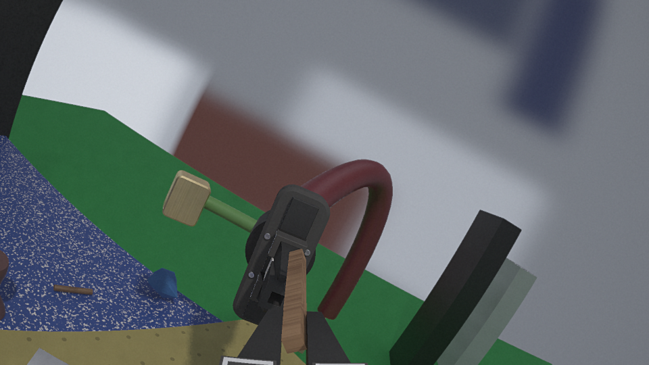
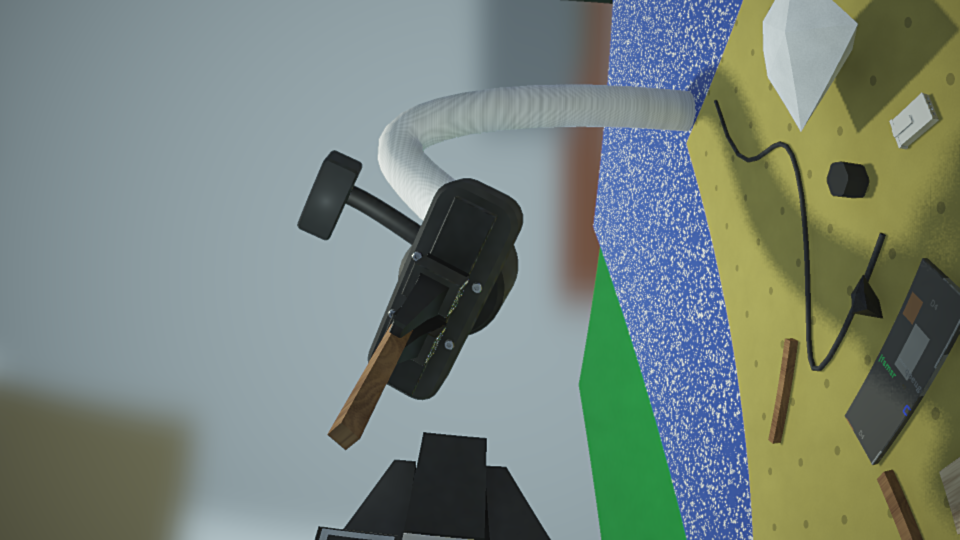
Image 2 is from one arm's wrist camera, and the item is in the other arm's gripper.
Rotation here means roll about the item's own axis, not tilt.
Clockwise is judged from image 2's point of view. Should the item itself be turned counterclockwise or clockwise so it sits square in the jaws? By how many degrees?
counterclockwise, 21°

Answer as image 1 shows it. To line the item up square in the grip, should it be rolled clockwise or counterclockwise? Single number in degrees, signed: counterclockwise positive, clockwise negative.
-21
